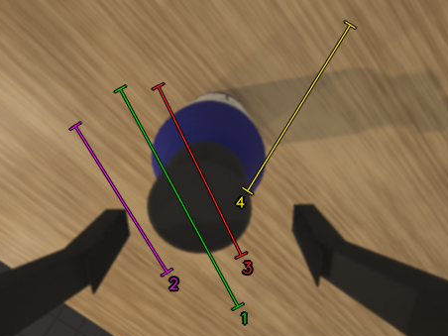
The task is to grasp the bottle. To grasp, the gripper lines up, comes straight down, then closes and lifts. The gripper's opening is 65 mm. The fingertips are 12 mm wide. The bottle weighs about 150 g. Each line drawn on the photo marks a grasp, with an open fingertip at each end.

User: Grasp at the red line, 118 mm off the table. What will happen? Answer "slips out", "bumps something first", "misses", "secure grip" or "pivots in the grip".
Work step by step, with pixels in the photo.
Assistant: Open fingertips: [158, 86] and [241, 255]
Way in: clear.
The fingers overlap it by 17 mm from their tips.
Width at the pads: 27 mm
Once gripped, the pads press on it head-on.
Weight: about 150 g
Center of mass: [213, 140], 1 mm horizontally from the middle of where it's gripped
The pads can hold that.
Answer: secure grip
